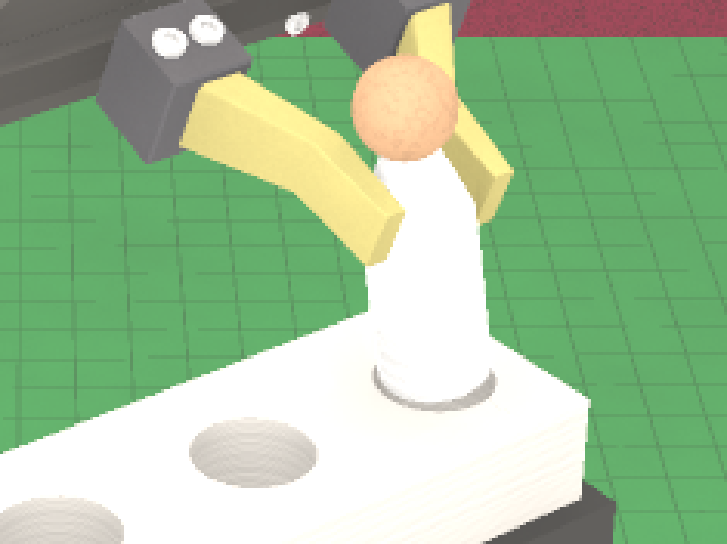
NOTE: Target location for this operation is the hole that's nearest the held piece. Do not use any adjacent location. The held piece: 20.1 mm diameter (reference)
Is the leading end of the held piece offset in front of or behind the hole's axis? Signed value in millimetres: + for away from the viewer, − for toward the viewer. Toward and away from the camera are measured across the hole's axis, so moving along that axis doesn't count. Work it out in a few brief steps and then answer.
Lower end at [435, 368], hole at [434, 378]
Gap along the axis ≈ 3.3 mm
Pushed straight in, it lands at [434, 384]
Its miss has a component of 5.9 px toward the viewer
Scale that way ≈ 2.97 px/mm
Offset = 5.9 / 2.97 = 2.0 mm
Final answer: -2.0
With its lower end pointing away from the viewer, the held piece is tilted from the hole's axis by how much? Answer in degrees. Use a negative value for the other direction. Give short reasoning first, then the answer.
If it were straight, the held piece would be seen about 58° from end-on
It's seen about 52° from end-on
Its upper end leans 58 - 52 = 6° toward the viewer, so its lower end points away from the viewer
Final answer: +6
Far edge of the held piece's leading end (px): [436, 335]
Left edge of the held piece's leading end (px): [381, 370]
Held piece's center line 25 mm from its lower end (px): [422, 255]
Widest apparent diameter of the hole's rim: 124 px
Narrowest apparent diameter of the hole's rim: 65 px
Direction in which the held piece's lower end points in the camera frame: [0.12, 0.80, 0.58]
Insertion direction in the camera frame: [-0.03, 0.87, 0.49]
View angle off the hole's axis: 58 deg
